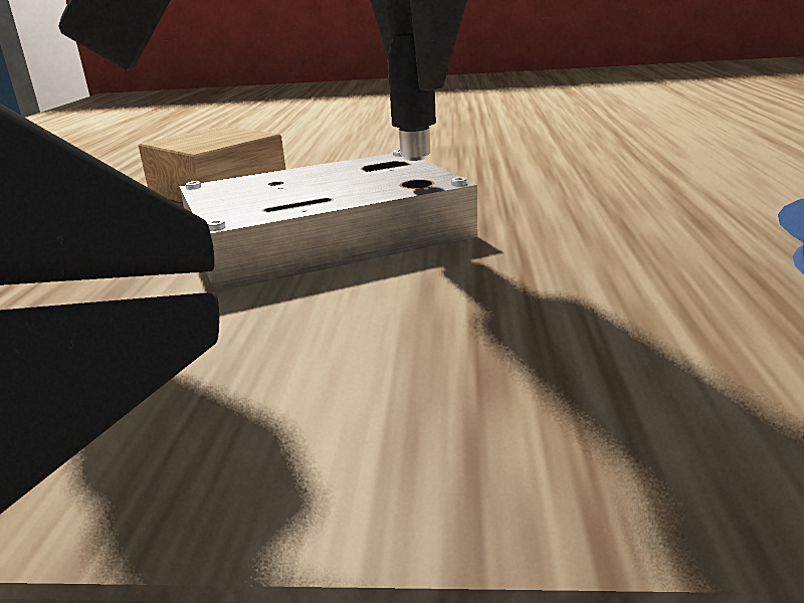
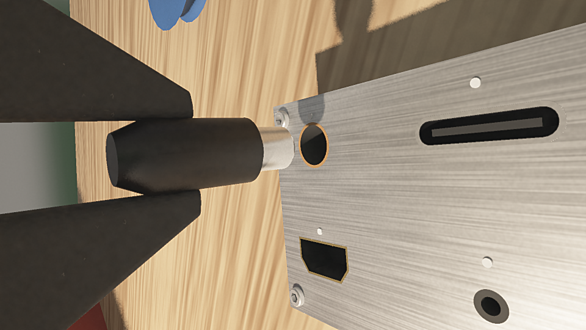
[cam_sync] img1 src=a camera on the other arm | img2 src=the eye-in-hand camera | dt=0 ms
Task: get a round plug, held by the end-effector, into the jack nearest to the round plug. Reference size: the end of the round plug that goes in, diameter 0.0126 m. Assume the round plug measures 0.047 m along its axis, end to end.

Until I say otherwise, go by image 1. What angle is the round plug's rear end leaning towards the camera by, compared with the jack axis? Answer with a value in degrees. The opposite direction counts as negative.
0
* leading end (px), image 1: [415, 158]
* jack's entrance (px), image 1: [416, 184]
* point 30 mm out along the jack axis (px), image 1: [413, 110]
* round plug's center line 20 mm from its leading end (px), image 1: [413, 108]
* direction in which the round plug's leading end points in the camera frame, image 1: [0.06, 0.90, 0.43]
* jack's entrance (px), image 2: [313, 145]
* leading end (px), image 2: [285, 147]
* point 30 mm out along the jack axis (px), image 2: [229, 151]
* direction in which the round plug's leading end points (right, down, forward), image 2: [0.78, -0.09, 0.62]
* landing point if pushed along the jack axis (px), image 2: [313, 145]
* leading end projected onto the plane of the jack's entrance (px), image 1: [416, 184]
